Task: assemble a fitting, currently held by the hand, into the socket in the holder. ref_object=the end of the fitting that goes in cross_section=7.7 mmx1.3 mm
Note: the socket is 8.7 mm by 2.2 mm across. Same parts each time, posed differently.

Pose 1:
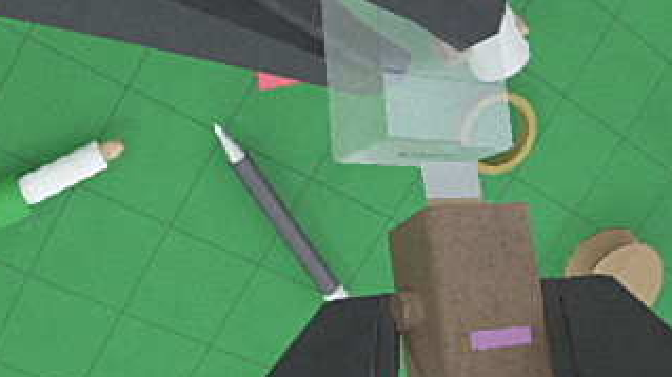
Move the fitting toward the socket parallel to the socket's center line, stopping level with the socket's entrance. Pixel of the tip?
(445, 152)

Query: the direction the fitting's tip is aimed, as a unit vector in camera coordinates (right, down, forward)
[-0.13, -0.97, 0.23]

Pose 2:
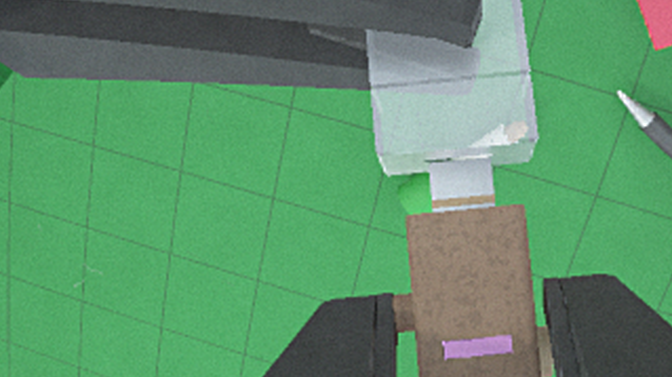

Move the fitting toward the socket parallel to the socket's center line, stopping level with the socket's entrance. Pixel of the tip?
(459, 159)

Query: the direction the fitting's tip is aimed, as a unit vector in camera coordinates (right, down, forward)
[-0.08, -0.99, 0.15]

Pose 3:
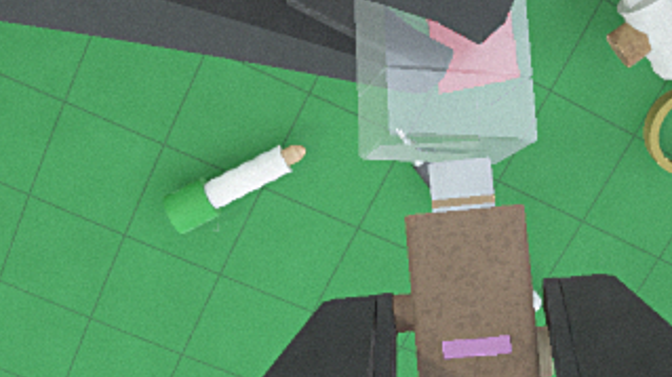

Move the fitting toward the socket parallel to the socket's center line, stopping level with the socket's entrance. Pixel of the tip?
(458, 148)

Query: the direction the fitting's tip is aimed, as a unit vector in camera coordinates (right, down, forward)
[-0.08, -0.99, 0.14]

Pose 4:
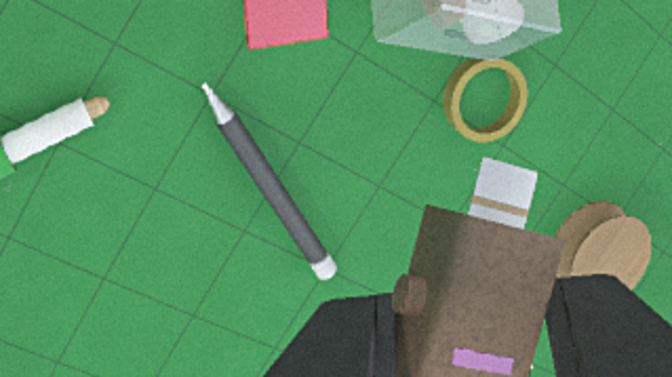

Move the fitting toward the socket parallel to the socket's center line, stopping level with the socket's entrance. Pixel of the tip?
(495, 45)

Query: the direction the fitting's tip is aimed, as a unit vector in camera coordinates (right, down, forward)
[0.25, -0.97, -0.03]

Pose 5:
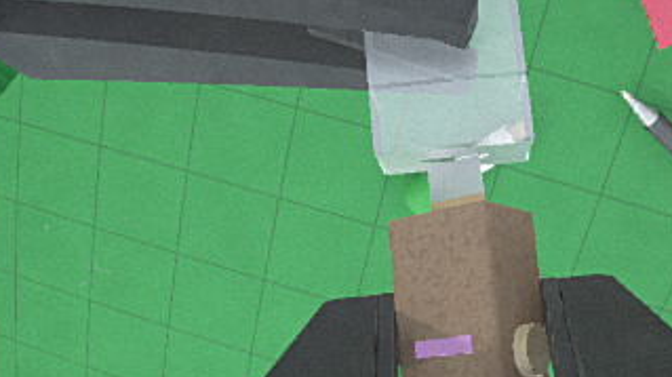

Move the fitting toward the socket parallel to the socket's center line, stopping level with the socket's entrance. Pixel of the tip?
(455, 158)

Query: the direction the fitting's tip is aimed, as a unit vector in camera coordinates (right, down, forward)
[-0.08, -0.98, 0.19]

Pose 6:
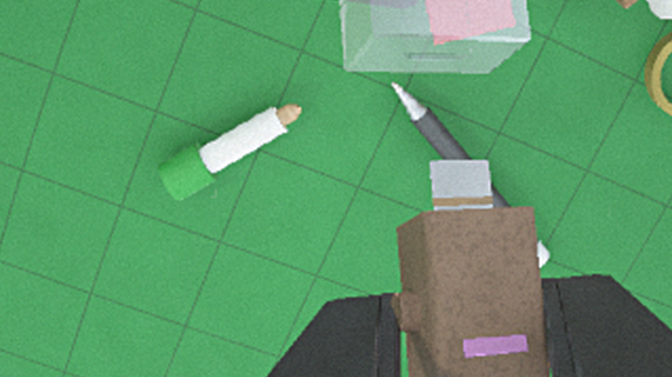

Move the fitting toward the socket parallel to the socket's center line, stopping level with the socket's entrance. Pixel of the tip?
(448, 75)

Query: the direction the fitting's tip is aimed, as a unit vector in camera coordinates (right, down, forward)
[-0.08, -0.99, 0.14]

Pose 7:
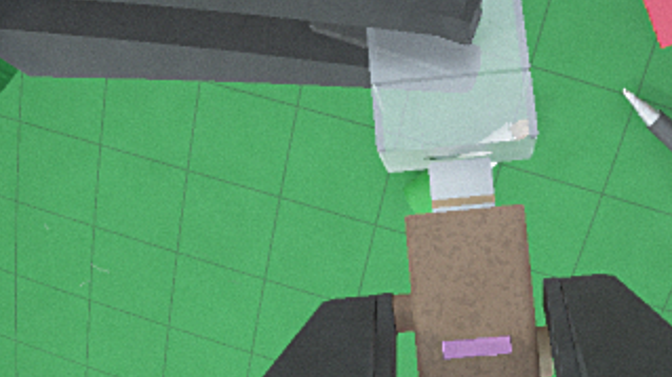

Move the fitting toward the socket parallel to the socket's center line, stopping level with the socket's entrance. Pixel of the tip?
(458, 156)

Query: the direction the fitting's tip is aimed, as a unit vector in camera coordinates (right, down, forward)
[-0.08, -0.99, 0.14]

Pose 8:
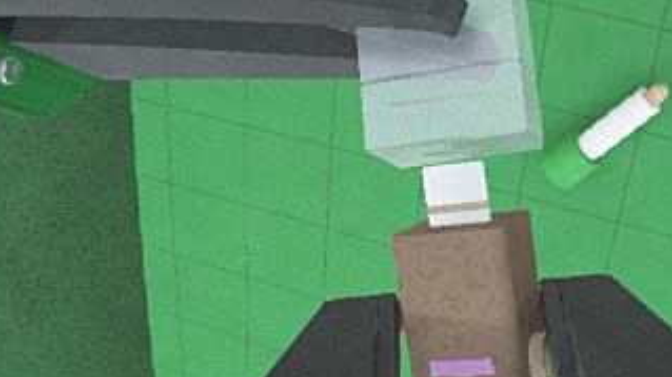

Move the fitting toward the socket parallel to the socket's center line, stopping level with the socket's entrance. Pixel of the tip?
(452, 149)

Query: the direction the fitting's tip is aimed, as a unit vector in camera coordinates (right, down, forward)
[-0.15, -0.98, -0.12]
